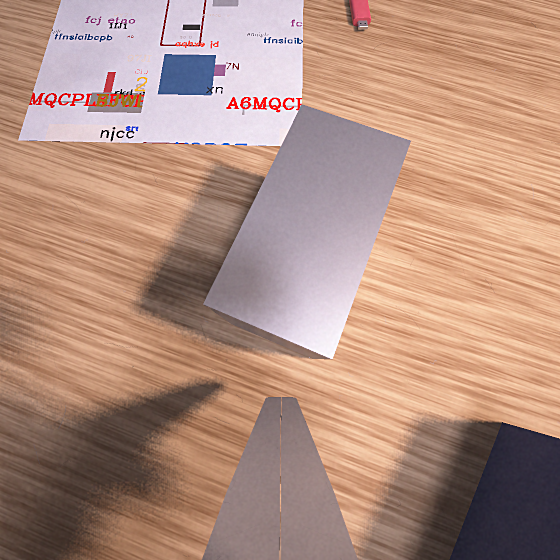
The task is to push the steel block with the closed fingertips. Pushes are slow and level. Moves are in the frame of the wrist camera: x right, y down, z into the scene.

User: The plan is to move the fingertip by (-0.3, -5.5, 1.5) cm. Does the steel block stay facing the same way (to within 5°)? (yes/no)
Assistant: no

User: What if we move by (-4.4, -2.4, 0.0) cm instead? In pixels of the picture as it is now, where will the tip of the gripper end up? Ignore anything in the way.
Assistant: (179, 345)

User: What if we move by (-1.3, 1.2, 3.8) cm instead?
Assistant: (256, 394)
